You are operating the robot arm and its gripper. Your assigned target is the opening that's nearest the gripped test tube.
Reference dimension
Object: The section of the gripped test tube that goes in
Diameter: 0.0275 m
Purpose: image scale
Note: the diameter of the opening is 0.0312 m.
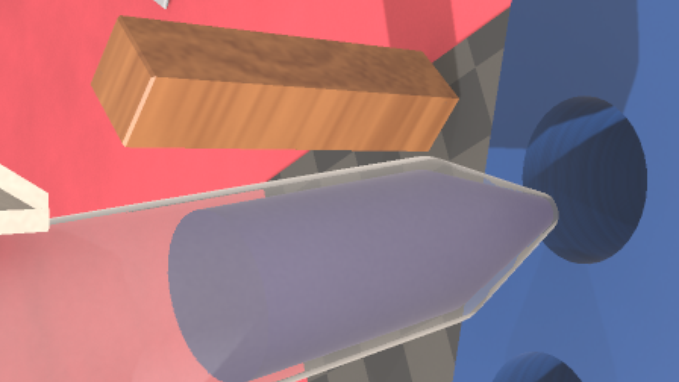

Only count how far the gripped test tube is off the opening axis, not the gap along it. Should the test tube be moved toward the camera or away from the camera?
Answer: toward the camera

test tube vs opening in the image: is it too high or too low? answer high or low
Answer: low

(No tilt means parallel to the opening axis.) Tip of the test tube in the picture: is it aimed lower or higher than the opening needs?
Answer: higher

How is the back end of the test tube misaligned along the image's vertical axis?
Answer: Tilted down

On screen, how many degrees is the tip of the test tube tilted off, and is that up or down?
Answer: 8°, up
